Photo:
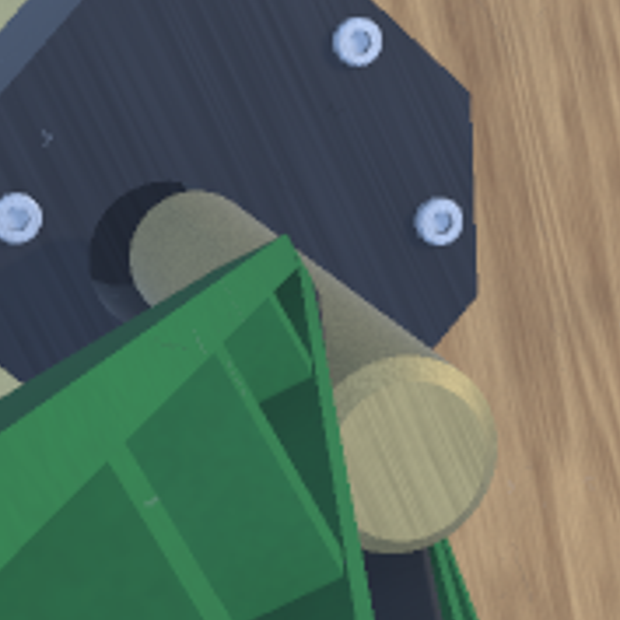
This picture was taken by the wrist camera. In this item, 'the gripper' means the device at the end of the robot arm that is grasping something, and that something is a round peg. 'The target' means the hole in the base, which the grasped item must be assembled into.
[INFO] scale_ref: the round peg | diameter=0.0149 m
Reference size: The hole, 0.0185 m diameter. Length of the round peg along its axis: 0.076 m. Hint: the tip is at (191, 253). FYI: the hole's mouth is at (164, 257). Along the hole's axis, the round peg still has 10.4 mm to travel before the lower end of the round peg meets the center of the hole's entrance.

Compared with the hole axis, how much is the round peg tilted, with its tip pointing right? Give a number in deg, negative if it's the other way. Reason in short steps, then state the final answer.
Tip at (191, 253)
50 mm back along its center line: (310, 367)
If it were straight, that would be at (314, 359)
The difference has a component of 4.0 px left
At about 11.13 px/mm, that's 4.0 / 11.13 = 0.4 mm
Its back end leans asin(0.4 / 50) = 0° that way
=> 0
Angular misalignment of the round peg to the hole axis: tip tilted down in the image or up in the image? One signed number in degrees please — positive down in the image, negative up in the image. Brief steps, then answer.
Tip at (191, 253)
50 mm back along its center line: (310, 367)
If it were straight, that would be at (314, 359)
The difference has a component of 7.0 px down in the image
At about 11.28 px/mm, that's 7.0 / 11.28 = 0.6 mm
Its back end leans asin(0.6 / 50) = 1° that way, so its tip points up in the image
=> -1
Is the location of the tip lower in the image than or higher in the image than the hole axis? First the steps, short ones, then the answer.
Tip at (191, 253), hole at (164, 257)
Gap along the axis ≈ 10.4 mm
Pushed straight in, it lands at (173, 237)
Its miss has a component of 19.6 px up in the image
Scale that way ≈ 8.18 px/mm
Offset = 19.6 / 8.18 = 2.4 mm
=> higher
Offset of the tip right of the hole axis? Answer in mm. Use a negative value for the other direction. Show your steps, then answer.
Tip at (191, 253), hole at (164, 257)
Gap along the axis ≈ 10.4 mm
Pushed straight in, it lands at (173, 237)
Its miss has a component of 8.9 px right
Scale that way ≈ 8.17 px/mm
Offset = 8.9 / 8.17 = 1.1 mm
=> +1.1
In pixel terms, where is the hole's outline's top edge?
(164, 181)
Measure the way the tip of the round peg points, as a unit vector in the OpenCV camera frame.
[-0.24, -0.13, 0.96]
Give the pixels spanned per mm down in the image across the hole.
8.2
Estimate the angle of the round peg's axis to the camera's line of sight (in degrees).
17
